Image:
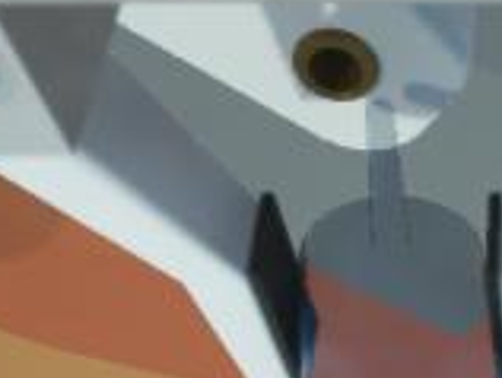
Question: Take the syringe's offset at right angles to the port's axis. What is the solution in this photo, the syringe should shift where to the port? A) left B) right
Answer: A
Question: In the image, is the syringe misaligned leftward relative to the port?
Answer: No
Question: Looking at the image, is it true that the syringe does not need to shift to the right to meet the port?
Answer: Yes
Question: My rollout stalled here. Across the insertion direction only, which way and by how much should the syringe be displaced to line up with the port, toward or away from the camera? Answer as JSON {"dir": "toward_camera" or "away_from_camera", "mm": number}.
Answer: {"dir": "toward_camera", "mm": 1.2}
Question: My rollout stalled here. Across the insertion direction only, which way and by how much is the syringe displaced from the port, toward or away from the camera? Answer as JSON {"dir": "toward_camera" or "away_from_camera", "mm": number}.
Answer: {"dir": "away_from_camera", "mm": 1.2}
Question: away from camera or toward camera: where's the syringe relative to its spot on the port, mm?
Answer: away from camera, 1.2 mm
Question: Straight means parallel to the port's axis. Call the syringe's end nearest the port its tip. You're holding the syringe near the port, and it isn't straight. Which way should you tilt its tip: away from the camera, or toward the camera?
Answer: toward
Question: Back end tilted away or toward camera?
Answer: toward
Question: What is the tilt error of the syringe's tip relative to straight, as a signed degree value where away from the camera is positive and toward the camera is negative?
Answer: +2°
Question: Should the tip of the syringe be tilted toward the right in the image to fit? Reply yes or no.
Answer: yes
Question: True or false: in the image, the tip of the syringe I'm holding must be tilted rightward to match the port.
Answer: True
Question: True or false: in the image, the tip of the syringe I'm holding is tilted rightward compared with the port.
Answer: False
